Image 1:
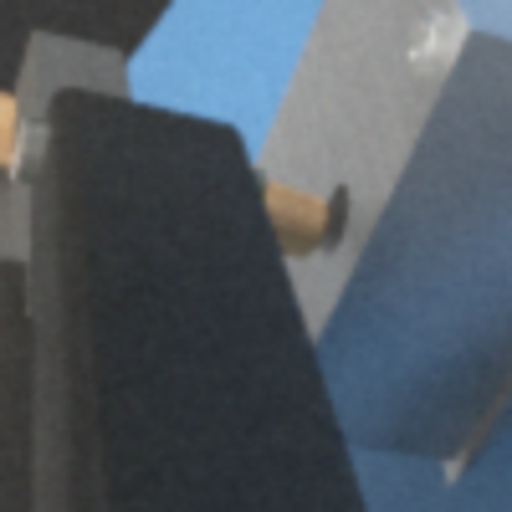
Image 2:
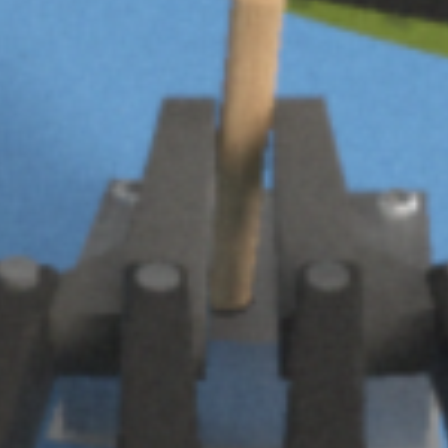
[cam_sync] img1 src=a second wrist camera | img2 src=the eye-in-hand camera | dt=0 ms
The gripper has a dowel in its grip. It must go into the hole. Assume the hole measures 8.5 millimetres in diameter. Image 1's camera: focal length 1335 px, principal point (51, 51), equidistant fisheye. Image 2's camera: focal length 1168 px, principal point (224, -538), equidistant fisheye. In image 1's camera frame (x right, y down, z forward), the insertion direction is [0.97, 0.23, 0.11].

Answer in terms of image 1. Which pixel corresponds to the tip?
(317, 230)
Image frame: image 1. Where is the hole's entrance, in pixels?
(334, 219)
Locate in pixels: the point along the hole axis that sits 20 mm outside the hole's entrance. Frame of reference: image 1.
(169, 183)
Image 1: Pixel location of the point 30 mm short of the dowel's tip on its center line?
(66, 150)
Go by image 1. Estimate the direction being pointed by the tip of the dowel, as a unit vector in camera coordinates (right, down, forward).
[0.94, 0.31, 0.13]
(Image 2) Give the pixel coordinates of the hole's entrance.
(225, 299)
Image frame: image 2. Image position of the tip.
(225, 299)
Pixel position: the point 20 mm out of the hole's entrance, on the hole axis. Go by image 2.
(224, 202)
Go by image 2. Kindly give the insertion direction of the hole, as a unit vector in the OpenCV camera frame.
[0.01, 1.00, -0.03]
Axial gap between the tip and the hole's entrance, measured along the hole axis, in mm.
3 mm
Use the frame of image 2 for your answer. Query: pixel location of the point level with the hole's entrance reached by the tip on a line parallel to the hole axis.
(225, 312)
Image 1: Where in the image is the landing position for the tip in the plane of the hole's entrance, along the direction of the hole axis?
(339, 235)
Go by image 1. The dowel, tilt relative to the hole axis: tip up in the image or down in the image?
Down
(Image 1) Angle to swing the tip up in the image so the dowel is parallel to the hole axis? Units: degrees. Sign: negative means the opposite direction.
5
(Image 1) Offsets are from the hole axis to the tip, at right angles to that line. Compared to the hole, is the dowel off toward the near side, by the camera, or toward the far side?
Toward the near side, 3 mm.
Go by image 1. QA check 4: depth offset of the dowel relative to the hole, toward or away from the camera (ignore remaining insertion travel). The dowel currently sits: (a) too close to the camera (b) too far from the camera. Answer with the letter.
a
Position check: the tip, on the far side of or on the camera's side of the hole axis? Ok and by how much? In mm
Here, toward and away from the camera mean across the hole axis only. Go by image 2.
Camera's side, 3 mm
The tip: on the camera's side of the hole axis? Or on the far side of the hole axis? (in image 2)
Camera's side
